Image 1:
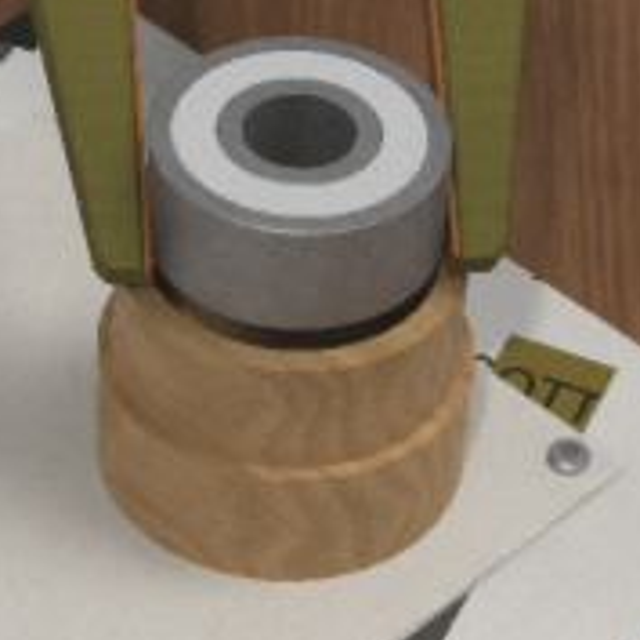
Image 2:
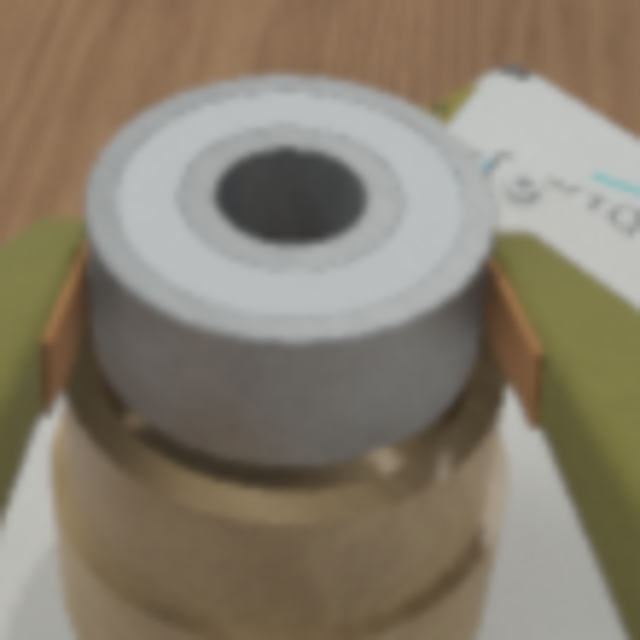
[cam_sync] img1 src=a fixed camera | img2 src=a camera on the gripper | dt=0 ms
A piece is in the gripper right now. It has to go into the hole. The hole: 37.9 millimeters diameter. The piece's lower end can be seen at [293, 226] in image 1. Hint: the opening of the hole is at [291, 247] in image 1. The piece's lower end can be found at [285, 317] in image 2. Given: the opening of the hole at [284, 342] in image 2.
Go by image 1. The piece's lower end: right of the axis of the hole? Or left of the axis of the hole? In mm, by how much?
0 mm
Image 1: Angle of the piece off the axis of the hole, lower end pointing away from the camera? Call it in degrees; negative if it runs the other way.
0
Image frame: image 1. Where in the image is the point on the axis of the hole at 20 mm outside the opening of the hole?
[299, 125]
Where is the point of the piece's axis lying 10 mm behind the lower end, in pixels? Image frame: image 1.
[297, 166]
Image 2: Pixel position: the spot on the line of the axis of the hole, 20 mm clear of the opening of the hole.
[291, 187]
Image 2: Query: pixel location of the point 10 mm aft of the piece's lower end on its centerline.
[289, 241]
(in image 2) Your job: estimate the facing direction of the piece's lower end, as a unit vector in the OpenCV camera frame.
[-0.03, 0.75, 0.66]
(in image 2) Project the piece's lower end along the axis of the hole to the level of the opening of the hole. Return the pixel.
[284, 342]
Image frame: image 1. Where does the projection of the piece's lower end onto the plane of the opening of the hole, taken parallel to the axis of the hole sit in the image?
[291, 247]
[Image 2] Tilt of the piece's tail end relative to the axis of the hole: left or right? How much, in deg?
0°
